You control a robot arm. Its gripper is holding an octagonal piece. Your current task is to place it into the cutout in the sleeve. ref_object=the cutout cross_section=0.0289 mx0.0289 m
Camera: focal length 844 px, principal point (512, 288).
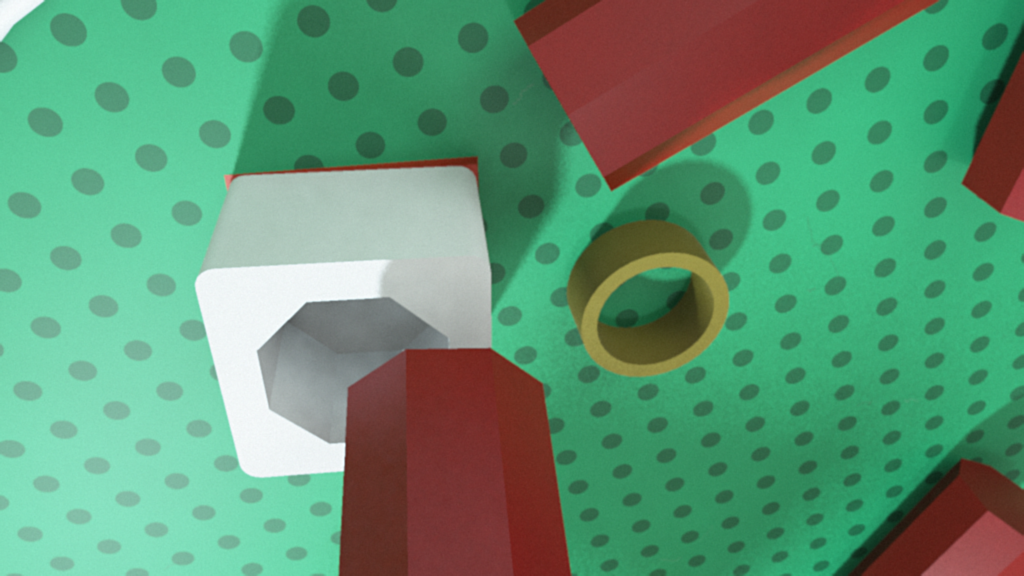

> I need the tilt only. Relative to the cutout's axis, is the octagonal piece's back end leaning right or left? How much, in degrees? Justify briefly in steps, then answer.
Tip at (445, 409)
20 mm back along its center line: (451, 534)
If it were straight, that would be at (452, 516)
The difference has a component of 0.3 px right
At about 7.77 px/mm, that's 0.3 / 7.77 = 0.0 mm
Its back end leans asin(0.0 / 20) = 0° that way
Answer: 0°
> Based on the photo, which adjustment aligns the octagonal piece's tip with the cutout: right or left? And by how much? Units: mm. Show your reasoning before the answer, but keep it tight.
Tip at (445, 409), cutout at (357, 374)
Gap along the axis ≈ 9.9 mm
Pushed straight in, it lands at (442, 365)
Its miss has a component of 84.9 px right
Scale that way ≈ 6.47 px/mm
Offset = 84.9 / 6.47 = 13.1 mm
Answer: left, 13.1 mm
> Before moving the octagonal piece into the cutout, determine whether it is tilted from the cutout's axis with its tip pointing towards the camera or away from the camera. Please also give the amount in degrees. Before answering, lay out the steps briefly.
If it were straight, the octagonal piece would be seen about 43° from end-on
It's seen about 54° from end-on
Its back end leans 54 - 43 = 11° away from the camera, so its tip points towards the camera
Answer: towards, 11°
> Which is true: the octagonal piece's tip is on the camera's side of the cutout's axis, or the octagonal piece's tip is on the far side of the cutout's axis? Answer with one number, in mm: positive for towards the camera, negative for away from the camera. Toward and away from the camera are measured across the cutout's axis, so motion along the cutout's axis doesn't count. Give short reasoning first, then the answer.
Tip at (445, 409), cutout at (357, 374)
Gap along the axis ≈ 9.9 mm
Pushed straight in, it lands at (442, 365)
Its miss has a component of 8.1 px towards the camera
Scale that way ≈ 4.93 px/mm
Offset = 8.1 / 4.93 = 1.6 mm
Answer: +1.6
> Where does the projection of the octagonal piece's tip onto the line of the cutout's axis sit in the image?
(355, 419)
